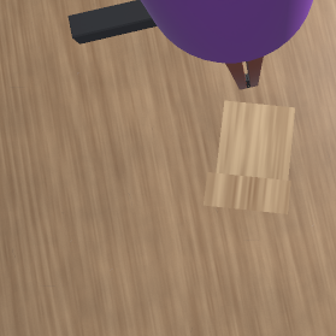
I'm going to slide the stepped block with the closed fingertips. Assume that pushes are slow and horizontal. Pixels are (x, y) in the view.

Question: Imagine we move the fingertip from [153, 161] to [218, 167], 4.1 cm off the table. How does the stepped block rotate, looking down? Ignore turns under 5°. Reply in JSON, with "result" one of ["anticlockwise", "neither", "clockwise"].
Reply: {"result": "neither"}

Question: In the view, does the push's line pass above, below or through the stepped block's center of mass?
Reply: Through it

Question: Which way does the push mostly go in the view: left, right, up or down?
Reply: right
